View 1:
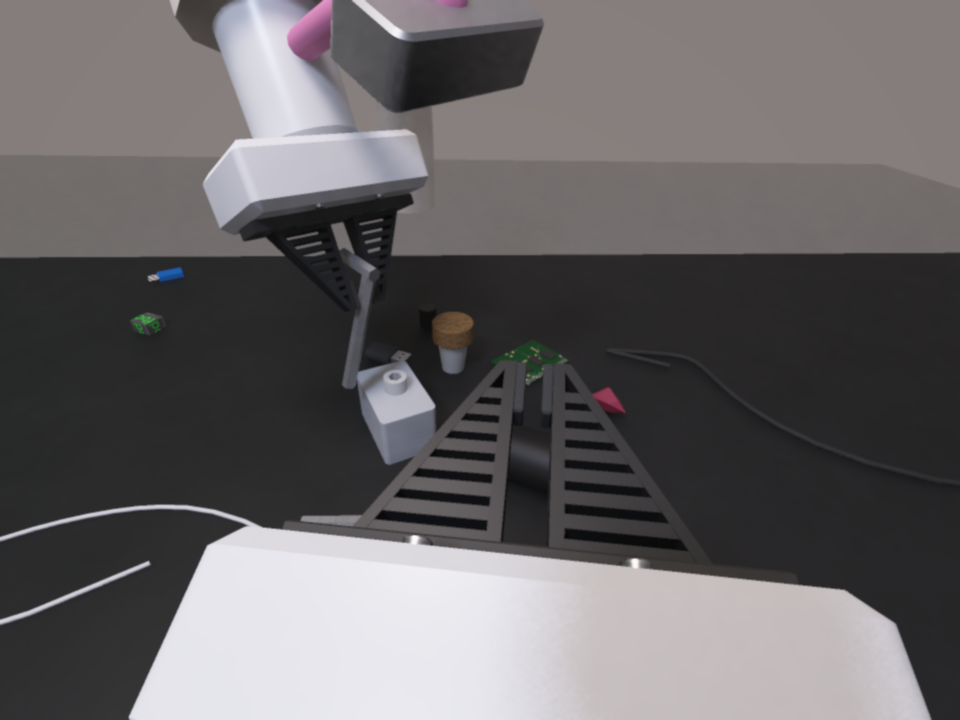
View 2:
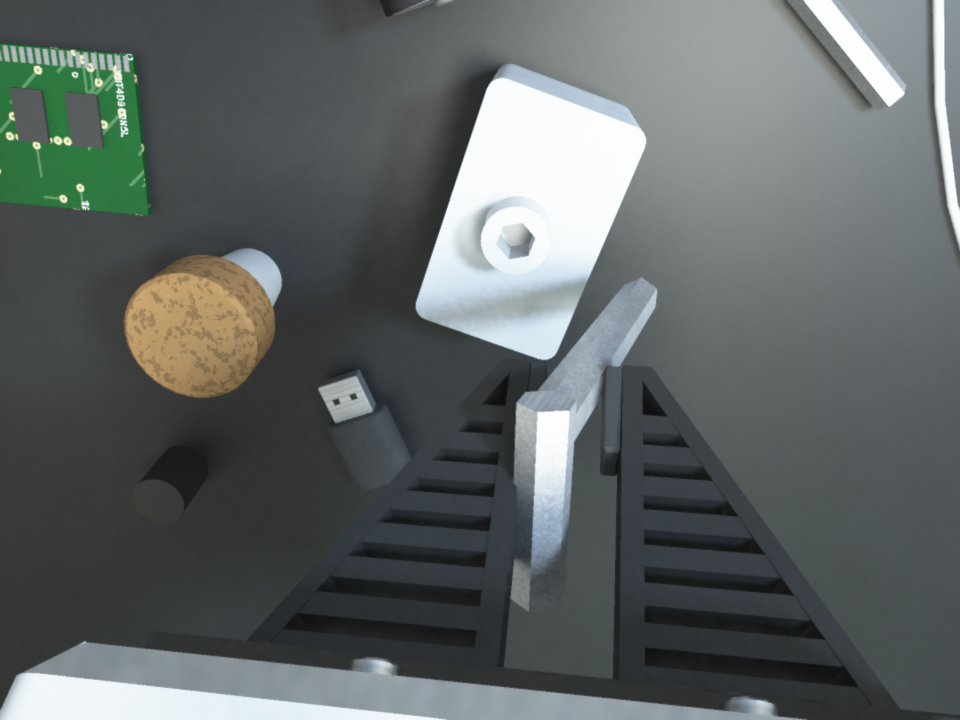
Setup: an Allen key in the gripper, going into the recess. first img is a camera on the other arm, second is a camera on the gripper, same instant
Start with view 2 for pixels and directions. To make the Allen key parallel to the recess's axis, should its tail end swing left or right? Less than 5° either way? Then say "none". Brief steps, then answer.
Tip at (640, 295)
50 mm back along its center line: (584, 373)
If it were straight, that would be at (673, 410)
The difference has a component of 85.1 px left
At about 6.7 px/mm, that's 85.1 / 6.7 = 12.7 mm
Its tail end leans asin(12.7 / 50) = 15° that way, so its tip points right
=> Right
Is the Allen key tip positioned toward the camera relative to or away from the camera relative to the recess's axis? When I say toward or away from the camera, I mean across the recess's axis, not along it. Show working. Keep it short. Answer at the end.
View 2: tip at (640, 295), recess at (515, 241)
View 1: tip at (348, 385), recess at (394, 376)
Let g be the gap along the axis, d the offset away from view 2's camera, and s the offset to the right in view 2
s ≈ 24.2 mm
In view 2 it looks 7.7 mm out along the axis: 0.29 g + 0.93 d - 0.24 s = 7.7
In view 1 it looks -2.8 mm out along the axis: 0.8 g + 0.44 d - 0.41 s = -2.8
Solving: g = 1.1 mm, d = 14.2 mm
=> Away
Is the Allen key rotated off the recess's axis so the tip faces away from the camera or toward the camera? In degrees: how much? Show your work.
Tip at (640, 295)
50 mm back along its center line: (584, 373)
If it were straight, that would be at (673, 410)
The difference has a component of 37.9 px toward the camera
At about 5.87 px/mm, that's 37.9 / 5.87 = 6.5 mm
Its tail end leans asin(6.5 / 50) = 7° that way, so its tip points away from the camera
=> 7° away
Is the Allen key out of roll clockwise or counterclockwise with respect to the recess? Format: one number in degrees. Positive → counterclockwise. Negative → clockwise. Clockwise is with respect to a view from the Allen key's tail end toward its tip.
19
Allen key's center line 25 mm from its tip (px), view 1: (355, 349)
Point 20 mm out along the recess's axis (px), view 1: (392, 349)
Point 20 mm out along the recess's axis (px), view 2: (511, 272)
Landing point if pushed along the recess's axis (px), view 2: (639, 293)
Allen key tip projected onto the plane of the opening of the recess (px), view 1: (348, 387)
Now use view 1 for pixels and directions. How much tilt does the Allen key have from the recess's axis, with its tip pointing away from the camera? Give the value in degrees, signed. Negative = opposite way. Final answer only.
-4
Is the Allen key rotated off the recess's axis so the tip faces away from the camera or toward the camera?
Toward
